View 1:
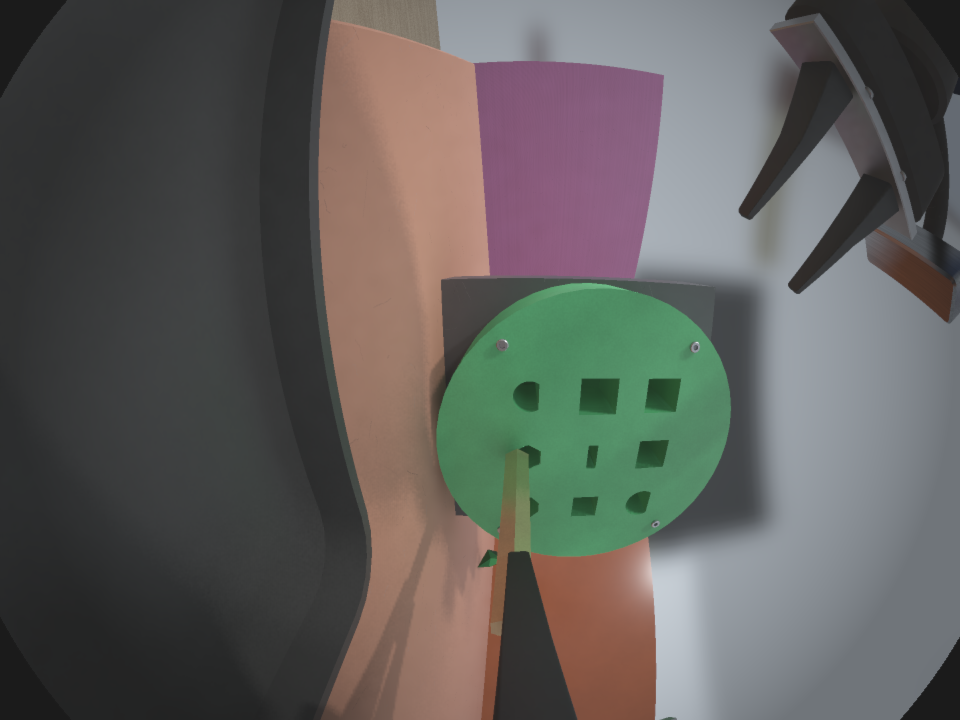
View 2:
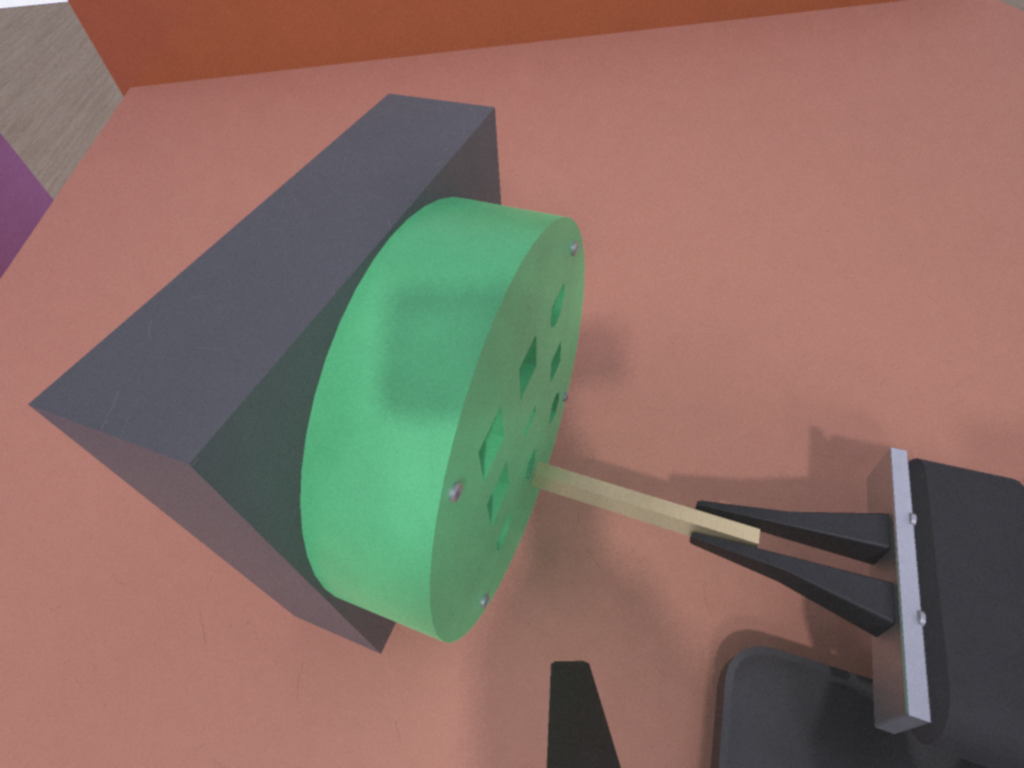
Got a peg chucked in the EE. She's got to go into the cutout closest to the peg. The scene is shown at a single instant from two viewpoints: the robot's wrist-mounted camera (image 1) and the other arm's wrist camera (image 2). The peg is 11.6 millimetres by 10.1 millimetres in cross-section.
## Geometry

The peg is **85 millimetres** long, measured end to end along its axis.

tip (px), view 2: (536, 473)
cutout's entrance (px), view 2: (531, 464)
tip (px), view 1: (516, 459)
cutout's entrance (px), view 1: (527, 457)
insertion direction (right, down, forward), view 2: [-0.93, -0.25, 0.25]
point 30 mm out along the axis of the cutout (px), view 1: (528, 498)
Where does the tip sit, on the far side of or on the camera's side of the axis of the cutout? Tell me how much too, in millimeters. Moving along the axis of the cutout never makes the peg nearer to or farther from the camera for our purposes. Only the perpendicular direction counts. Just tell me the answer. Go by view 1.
1 mm to the camera's side
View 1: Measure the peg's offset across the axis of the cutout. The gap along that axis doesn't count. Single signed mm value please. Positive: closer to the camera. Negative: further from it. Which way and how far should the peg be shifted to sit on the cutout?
-1
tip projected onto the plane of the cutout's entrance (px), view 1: (516, 456)
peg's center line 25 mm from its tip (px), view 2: (596, 492)
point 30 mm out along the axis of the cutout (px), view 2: (603, 487)
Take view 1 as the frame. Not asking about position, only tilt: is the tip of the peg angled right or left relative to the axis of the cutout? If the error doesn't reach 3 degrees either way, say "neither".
neither
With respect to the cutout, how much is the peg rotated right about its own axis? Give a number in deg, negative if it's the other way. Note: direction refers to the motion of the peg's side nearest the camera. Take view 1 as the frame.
0
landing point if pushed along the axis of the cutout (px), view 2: (530, 472)
